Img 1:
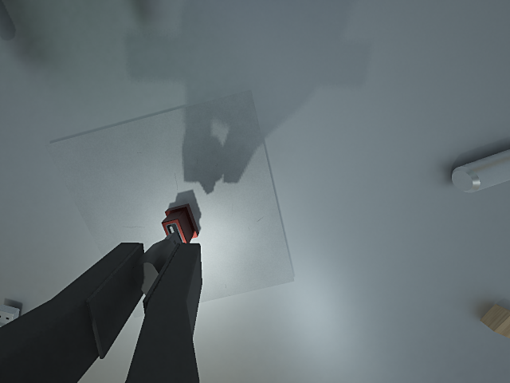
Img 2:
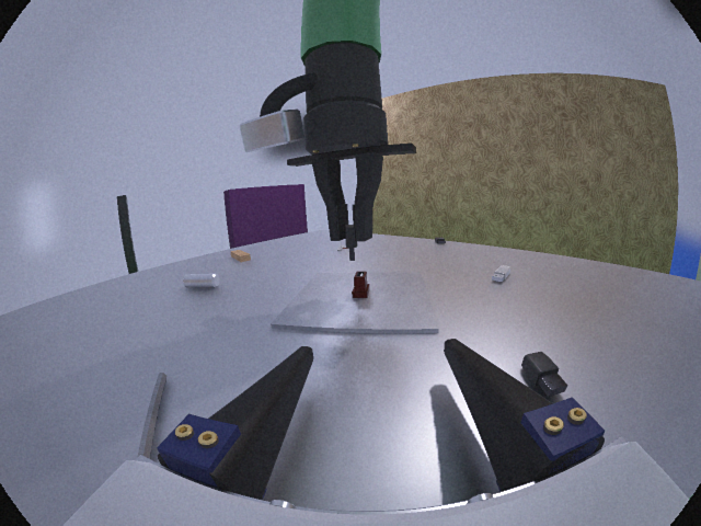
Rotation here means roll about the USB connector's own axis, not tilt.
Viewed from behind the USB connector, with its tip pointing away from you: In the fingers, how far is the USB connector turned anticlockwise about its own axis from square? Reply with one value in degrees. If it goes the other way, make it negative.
26.0
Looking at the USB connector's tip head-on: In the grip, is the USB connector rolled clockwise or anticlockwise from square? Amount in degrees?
Clockwise, 26.0 degrees
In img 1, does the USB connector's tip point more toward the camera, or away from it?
Away
